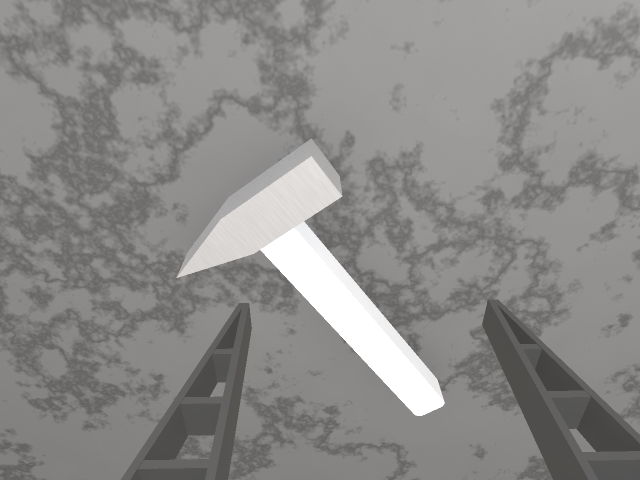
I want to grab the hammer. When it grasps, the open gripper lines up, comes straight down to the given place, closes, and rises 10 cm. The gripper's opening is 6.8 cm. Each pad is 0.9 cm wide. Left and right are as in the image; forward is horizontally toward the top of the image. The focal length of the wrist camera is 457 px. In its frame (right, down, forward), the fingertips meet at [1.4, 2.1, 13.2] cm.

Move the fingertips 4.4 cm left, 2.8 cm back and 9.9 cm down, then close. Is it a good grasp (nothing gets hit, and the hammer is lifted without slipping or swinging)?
Yes.
